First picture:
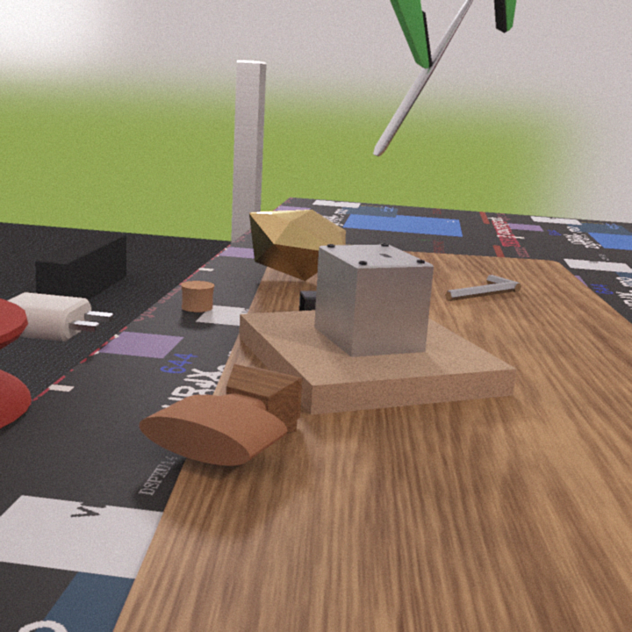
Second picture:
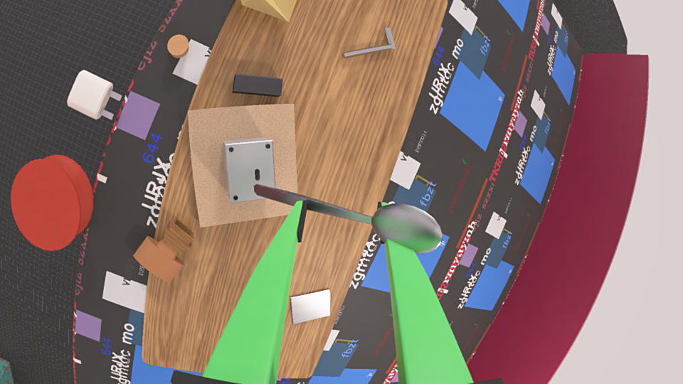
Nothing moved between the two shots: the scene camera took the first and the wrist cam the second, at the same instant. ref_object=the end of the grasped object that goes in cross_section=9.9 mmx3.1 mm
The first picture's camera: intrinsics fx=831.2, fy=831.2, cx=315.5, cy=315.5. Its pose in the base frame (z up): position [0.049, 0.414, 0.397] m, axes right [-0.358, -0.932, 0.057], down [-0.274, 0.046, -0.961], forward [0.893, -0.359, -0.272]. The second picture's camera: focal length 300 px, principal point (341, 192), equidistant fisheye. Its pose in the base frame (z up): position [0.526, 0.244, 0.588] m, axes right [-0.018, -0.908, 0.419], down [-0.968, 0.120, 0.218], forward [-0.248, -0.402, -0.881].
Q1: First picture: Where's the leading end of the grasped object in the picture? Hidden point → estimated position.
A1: (376, 155)
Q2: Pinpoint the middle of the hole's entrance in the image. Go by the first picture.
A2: (385, 255)
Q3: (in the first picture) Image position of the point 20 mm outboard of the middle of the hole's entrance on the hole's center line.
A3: (388, 221)
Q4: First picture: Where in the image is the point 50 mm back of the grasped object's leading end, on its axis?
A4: (424, 76)
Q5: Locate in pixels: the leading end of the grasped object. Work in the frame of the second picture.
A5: (254, 188)
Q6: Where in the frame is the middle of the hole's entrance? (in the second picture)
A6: (257, 174)
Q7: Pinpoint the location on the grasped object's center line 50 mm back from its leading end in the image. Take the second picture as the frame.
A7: (300, 201)
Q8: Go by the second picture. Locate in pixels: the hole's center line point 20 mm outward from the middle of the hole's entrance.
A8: (260, 178)
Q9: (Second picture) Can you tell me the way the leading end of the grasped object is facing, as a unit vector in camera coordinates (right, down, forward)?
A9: [-0.81, -0.18, 0.56]
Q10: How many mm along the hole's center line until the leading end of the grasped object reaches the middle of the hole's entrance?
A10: 56.9 mm
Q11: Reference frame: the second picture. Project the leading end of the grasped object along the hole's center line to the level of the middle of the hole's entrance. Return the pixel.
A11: (246, 176)
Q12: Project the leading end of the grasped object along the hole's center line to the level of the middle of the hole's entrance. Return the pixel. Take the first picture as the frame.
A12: (368, 256)
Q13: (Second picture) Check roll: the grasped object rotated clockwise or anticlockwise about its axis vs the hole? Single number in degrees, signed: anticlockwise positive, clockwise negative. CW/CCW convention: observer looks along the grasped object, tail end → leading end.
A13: 1
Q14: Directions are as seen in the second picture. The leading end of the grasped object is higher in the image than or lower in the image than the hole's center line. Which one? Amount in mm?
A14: lower, 0.5 mm
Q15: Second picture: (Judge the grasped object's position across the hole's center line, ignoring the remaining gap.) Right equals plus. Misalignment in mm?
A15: -11.1 mm
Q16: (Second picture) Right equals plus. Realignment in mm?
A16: 11.1 mm
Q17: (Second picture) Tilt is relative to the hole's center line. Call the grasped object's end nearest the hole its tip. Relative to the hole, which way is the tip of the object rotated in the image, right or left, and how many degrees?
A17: Left, 29 degrees
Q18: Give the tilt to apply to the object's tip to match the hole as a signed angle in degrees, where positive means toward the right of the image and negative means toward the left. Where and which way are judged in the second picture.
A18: +29°
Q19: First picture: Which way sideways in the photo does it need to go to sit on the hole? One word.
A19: right
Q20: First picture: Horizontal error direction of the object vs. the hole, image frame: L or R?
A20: L
